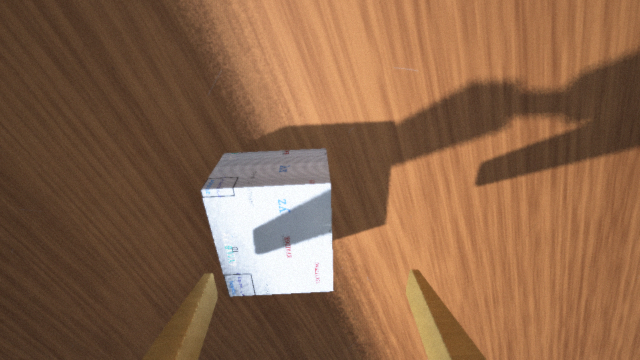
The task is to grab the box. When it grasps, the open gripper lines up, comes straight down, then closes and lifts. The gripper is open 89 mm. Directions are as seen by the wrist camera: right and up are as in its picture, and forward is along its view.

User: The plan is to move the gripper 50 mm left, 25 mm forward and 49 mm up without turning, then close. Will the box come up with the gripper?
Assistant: No.
